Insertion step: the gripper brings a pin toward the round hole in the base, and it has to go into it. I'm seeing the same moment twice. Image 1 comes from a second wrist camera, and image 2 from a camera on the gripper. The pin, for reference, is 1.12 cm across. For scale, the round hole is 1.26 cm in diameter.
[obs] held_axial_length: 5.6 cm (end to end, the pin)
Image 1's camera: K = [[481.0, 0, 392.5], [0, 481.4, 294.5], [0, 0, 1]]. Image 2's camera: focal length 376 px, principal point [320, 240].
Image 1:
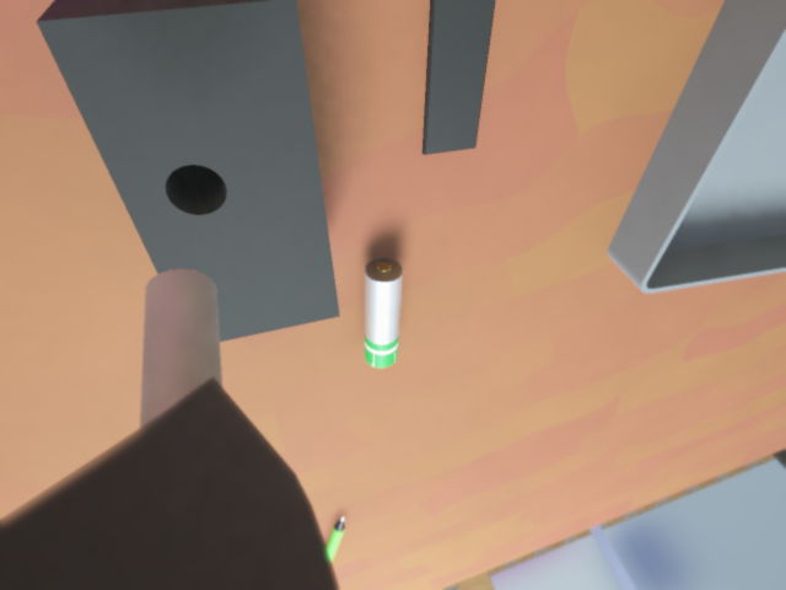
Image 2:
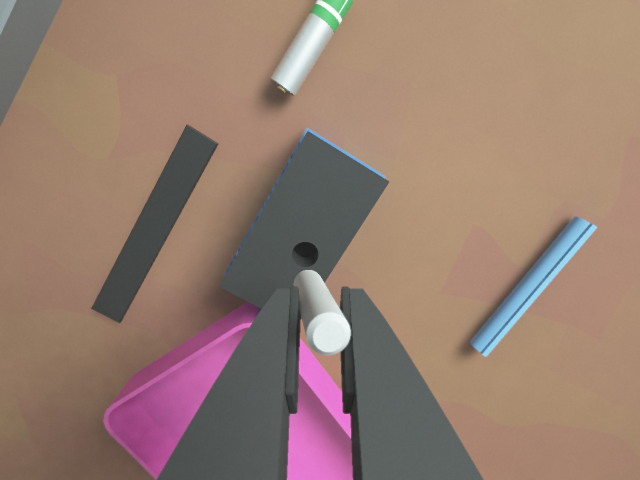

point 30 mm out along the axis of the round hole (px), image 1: [195, 278]
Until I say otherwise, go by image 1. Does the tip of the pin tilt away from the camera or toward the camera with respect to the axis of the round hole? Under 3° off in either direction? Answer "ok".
toward
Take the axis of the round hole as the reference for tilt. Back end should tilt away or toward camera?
toward
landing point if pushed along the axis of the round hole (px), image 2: [308, 257]
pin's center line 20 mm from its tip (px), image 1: [183, 386]
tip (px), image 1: [181, 283]
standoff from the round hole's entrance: 0.031 m
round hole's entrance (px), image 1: [196, 190]
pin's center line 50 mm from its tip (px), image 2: [326, 328]
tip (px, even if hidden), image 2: [307, 282]
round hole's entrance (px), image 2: [305, 254]
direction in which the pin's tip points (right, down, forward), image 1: [-0.25, -0.79, 0.56]
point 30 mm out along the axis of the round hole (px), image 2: [304, 277]
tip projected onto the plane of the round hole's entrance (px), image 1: [186, 189]
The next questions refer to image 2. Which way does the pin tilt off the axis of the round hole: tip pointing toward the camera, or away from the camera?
away
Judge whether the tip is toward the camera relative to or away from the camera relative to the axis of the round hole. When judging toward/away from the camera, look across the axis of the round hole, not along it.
away
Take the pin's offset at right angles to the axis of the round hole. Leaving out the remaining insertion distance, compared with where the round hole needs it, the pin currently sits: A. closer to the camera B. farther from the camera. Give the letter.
B
